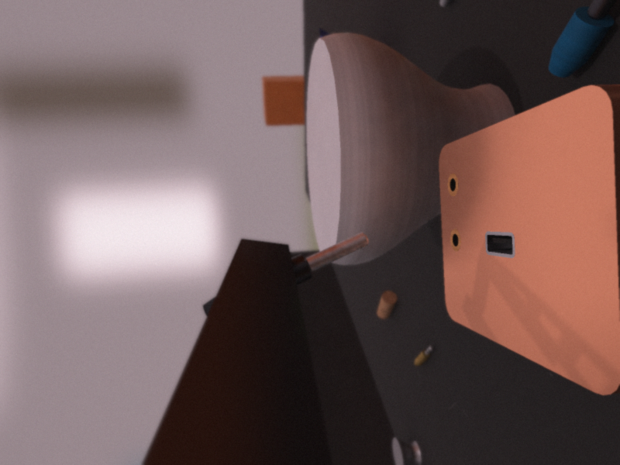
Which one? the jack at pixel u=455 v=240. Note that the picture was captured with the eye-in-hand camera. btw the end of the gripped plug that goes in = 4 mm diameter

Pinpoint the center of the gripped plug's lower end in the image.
(366, 237)
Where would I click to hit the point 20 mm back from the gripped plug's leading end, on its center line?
(300, 268)
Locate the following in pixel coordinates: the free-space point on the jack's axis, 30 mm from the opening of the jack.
(372, 245)
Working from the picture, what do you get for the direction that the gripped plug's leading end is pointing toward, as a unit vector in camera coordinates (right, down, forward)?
[0.90, -0.42, 0.10]
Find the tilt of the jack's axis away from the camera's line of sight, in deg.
64.0°
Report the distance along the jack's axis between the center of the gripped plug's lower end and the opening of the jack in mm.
39.2 mm
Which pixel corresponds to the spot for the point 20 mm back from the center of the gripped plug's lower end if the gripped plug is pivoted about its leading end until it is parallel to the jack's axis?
(293, 242)
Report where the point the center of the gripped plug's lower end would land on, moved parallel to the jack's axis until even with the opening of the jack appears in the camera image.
(500, 229)
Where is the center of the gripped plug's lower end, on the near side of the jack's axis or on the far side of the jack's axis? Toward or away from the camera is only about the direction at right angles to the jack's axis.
Near side
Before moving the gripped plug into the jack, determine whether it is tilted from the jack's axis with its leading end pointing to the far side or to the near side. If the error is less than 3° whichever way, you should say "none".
none
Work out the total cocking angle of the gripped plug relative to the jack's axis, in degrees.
21.2°
